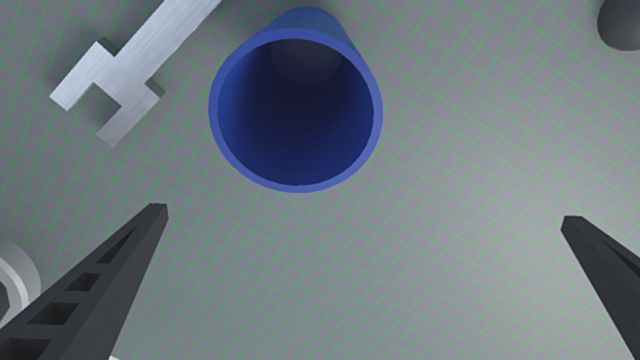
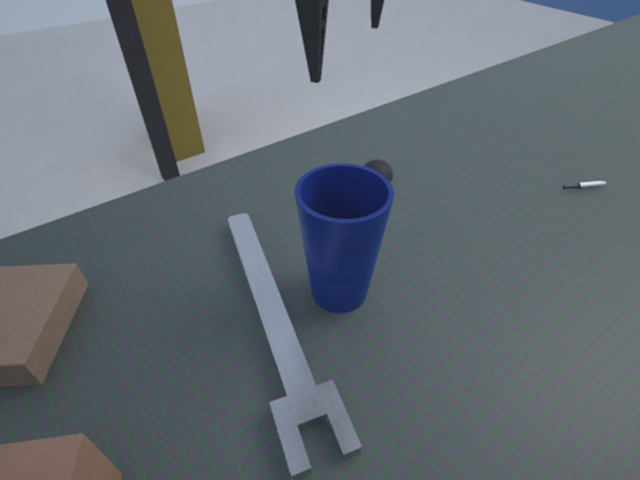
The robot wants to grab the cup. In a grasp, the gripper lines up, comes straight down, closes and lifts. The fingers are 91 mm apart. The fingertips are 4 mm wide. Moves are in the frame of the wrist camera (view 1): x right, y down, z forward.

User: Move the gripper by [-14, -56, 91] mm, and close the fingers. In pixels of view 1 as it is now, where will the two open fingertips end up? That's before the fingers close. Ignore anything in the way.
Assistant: [200, 61] and [421, 68]

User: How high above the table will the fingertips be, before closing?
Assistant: 79 mm

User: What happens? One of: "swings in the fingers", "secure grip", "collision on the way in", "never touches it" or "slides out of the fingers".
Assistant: secure grip

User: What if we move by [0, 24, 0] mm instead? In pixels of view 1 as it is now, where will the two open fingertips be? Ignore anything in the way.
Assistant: [169, 313] and [564, 325]

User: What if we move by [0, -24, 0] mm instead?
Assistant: [167, 108] and [562, 120]

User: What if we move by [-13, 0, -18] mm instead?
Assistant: [76, 216] and [541, 230]

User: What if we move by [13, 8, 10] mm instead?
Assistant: [233, 239] and [595, 250]

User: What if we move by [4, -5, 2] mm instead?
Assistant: [187, 189] and [573, 200]

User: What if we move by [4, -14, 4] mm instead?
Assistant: [188, 151] and [569, 162]
